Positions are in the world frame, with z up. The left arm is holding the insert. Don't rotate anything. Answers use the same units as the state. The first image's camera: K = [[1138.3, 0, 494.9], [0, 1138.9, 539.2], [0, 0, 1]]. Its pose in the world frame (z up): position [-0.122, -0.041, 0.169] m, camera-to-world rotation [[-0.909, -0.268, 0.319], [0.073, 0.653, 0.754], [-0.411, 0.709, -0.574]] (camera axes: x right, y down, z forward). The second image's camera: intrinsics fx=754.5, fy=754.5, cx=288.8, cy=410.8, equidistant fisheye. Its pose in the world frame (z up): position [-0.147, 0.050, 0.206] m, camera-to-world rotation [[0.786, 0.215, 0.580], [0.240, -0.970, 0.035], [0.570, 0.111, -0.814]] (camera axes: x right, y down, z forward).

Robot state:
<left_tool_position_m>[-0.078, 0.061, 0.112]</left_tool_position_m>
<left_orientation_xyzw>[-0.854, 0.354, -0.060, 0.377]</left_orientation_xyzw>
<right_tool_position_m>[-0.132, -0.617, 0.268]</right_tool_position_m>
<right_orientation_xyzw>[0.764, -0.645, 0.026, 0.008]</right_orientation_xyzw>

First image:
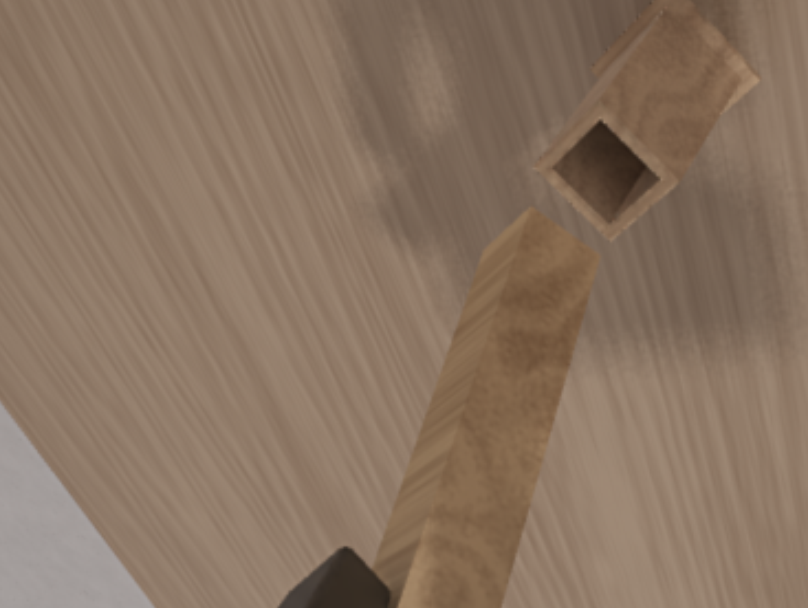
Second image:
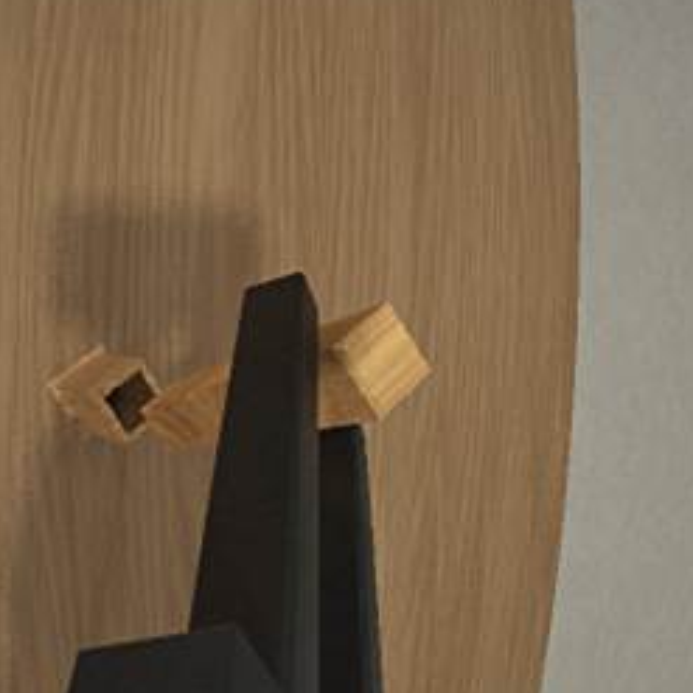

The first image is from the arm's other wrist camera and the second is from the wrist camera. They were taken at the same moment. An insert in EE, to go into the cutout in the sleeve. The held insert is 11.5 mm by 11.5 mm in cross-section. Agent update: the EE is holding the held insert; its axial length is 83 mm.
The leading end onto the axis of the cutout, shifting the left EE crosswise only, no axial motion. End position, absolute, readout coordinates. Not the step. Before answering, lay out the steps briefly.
Now at [-0.078, 0.061, 0.112]
Move by [-0.001, 0.001, 0.000]
x: -0.078 - 0.001 = -0.079
y: 0.061 + 0.001 = 0.062
z: 0.112 + 0.000 = 0.112
Answer: [-0.079, 0.062, 0.112]
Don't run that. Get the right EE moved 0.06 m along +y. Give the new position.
[-0.132, -0.557, 0.268]
